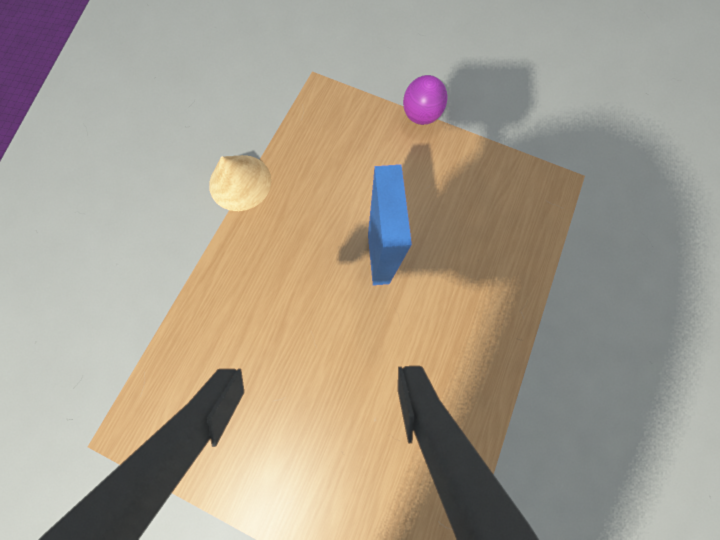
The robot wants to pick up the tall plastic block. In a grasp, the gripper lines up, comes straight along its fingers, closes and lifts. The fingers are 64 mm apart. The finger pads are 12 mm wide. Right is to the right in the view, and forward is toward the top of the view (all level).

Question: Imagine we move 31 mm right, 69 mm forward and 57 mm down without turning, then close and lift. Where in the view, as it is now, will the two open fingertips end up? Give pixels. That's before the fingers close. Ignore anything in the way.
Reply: (332, 257) and (429, 256)

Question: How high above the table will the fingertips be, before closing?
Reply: 68 mm

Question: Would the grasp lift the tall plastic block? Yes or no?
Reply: Yes
